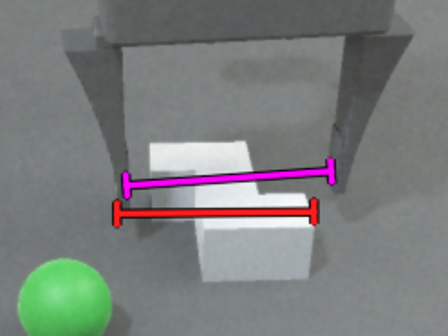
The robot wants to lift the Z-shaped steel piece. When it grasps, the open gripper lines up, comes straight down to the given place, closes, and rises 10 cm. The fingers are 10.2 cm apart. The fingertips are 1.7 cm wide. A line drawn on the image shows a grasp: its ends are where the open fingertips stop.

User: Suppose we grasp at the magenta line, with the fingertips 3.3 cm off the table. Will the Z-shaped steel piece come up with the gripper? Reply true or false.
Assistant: false
